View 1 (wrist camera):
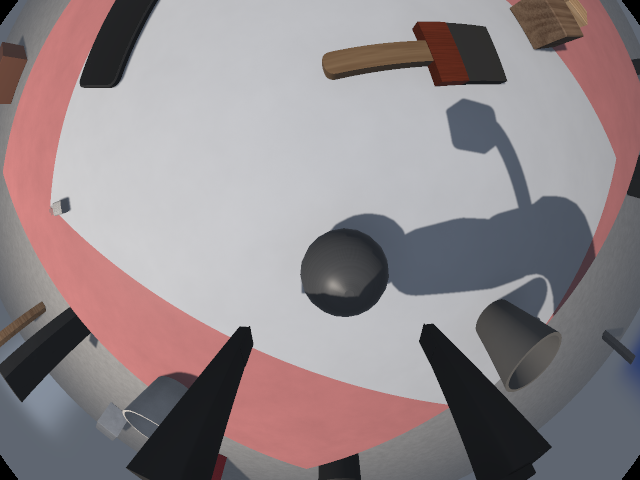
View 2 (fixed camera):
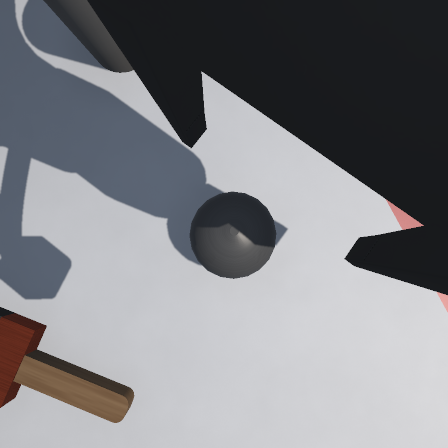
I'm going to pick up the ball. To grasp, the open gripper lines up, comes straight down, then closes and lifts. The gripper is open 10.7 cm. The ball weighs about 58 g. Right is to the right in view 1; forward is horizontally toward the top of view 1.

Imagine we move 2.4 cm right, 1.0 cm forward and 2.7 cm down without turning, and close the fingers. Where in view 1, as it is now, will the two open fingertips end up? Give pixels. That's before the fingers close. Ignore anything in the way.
(293, 301) and (439, 296)

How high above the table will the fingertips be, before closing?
2.9 cm

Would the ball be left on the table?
Yes

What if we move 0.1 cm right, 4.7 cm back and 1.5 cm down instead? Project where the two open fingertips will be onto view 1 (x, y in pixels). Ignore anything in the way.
(267, 368) and (403, 366)

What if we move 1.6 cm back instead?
(255, 353) and (415, 351)
